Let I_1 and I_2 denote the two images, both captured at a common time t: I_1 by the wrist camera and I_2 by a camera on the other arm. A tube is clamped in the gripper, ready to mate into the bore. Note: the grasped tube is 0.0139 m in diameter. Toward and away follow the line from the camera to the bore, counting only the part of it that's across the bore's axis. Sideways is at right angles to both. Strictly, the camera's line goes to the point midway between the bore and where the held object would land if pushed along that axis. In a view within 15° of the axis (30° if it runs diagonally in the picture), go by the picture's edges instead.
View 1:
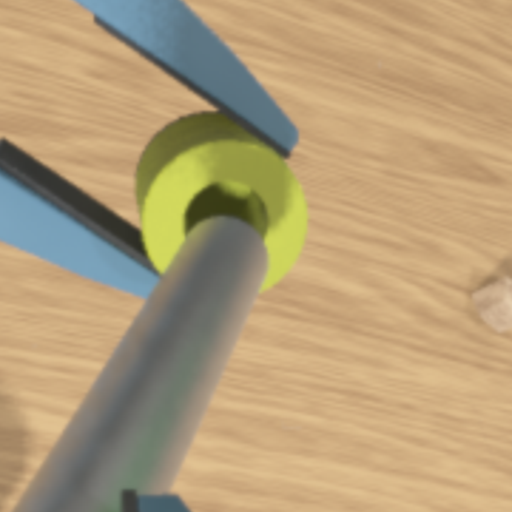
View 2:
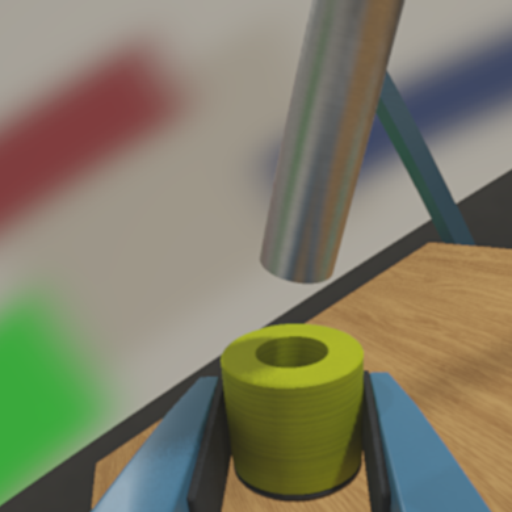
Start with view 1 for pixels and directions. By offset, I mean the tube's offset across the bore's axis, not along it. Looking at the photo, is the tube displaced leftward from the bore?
Yes
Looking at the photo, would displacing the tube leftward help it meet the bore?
No
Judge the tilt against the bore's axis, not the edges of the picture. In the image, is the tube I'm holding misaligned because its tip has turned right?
Yes
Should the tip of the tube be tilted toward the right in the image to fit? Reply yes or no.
no
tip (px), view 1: (225, 258)
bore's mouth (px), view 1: (225, 223)
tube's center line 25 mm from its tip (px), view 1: (191, 322)
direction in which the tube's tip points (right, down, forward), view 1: [0.30, -0.45, 0.84]
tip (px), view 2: (296, 263)
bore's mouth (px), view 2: (291, 351)
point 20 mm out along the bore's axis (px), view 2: (287, 254)
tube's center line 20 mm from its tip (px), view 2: (319, 163)
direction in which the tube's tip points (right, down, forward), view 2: [-0.22, 0.78, 0.59]
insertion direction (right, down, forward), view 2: [0.02, 0.90, 0.43]
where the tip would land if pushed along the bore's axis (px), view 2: (300, 354)
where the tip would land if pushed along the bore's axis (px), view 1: (212, 225)
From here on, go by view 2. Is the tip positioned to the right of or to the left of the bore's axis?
right
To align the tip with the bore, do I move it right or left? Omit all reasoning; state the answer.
left
